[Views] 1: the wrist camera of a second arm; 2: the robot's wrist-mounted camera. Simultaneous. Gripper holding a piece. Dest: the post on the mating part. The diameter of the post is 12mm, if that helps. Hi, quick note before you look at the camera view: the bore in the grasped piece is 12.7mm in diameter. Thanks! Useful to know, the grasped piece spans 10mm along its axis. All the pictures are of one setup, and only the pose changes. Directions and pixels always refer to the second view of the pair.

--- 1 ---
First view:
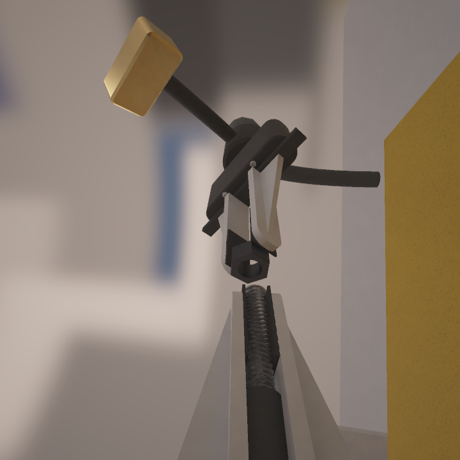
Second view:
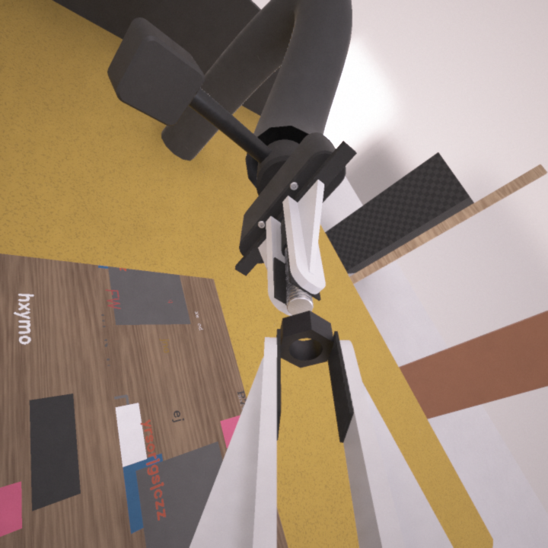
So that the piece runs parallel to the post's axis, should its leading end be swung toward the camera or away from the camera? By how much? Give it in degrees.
0°

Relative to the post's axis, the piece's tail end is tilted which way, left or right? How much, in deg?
0°
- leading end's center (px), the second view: (304, 329)
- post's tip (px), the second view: (300, 307)

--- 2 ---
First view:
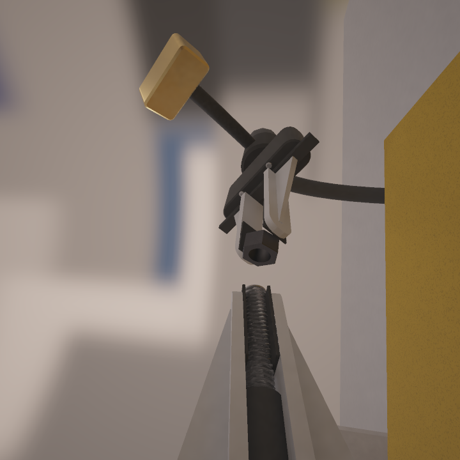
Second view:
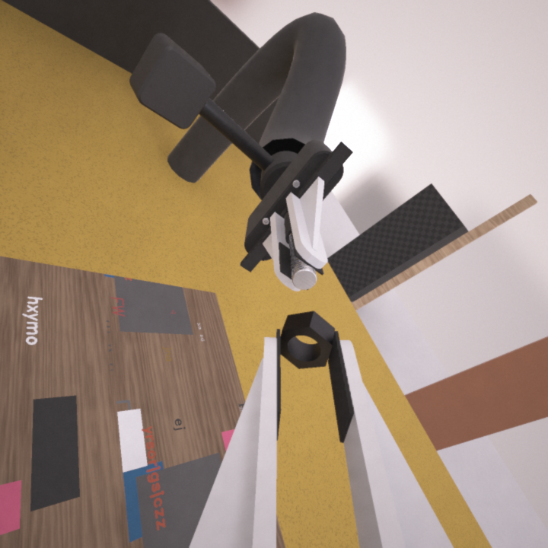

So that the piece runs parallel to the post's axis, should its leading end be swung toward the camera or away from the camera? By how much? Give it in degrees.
4° toward

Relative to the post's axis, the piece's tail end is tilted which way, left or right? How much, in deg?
14° left
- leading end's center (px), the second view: (308, 331)
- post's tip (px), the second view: (304, 280)

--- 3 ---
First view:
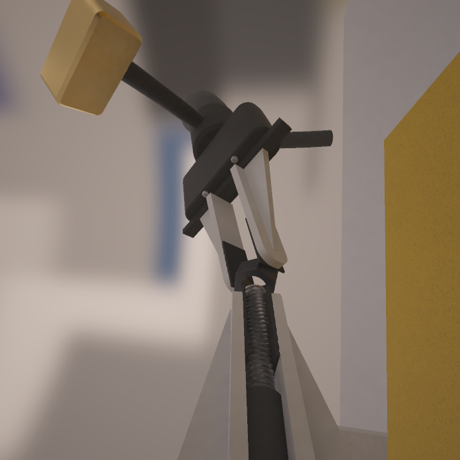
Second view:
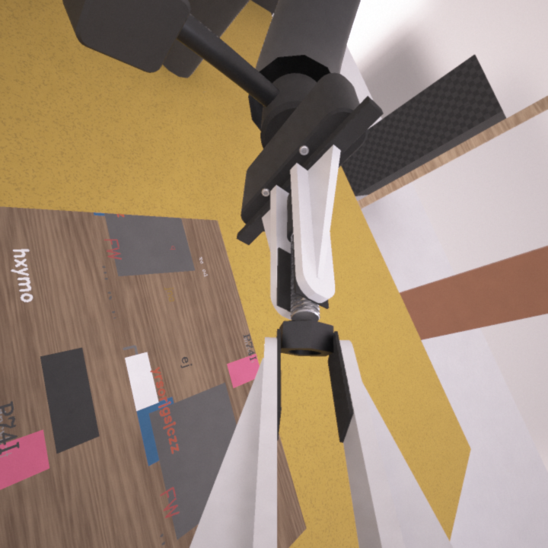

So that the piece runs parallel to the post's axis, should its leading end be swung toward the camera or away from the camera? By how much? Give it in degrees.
17° away

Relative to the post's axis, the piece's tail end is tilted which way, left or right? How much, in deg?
3° left
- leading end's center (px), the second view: (305, 326)
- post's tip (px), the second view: (305, 318)

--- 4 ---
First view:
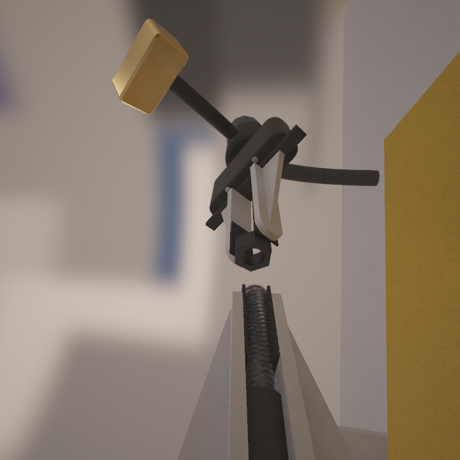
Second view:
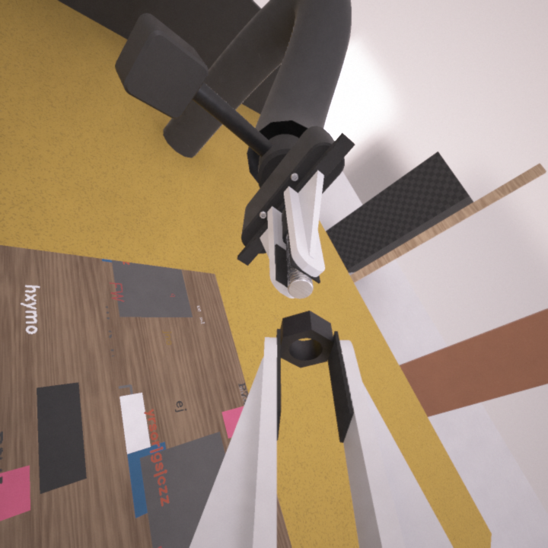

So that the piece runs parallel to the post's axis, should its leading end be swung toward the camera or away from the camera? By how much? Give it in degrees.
0°

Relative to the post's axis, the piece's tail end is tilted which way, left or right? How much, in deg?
0°
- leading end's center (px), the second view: (304, 329)
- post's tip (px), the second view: (300, 289)

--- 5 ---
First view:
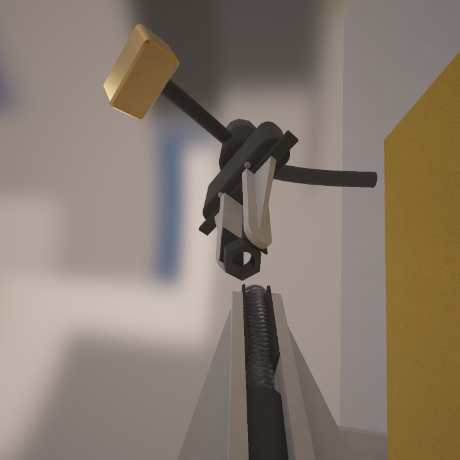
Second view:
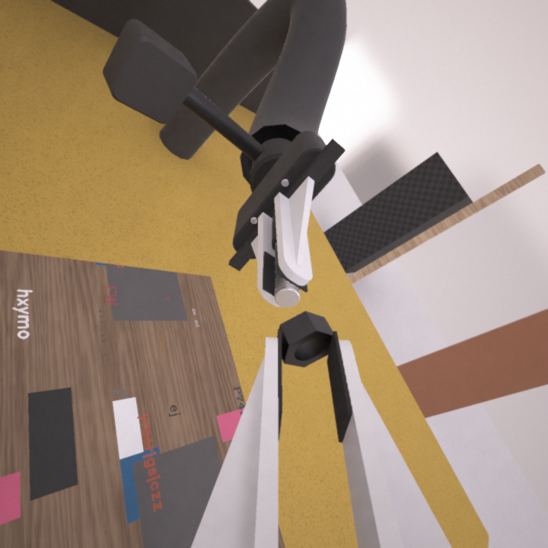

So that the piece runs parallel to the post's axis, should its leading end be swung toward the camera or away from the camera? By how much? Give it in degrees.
6° away

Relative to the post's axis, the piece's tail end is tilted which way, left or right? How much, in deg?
19° right
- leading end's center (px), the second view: (299, 329)
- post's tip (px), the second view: (287, 298)

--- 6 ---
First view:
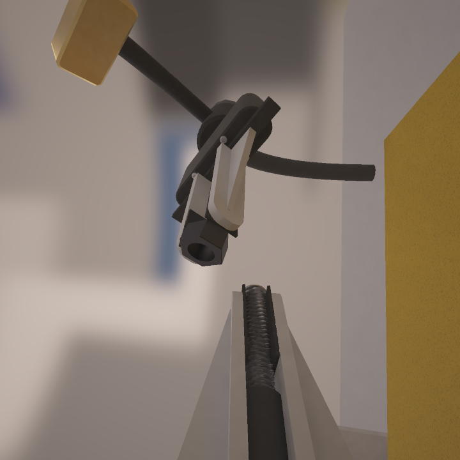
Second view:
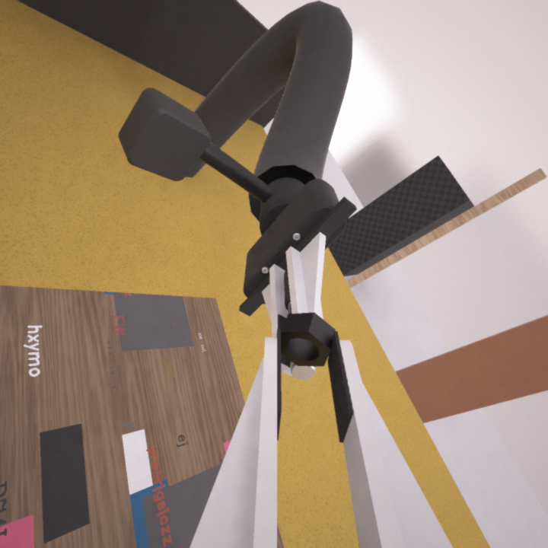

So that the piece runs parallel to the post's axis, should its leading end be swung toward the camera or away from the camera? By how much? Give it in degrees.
0°

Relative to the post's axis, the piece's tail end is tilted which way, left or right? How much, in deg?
18° left
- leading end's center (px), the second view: (308, 330)
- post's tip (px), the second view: (303, 372)
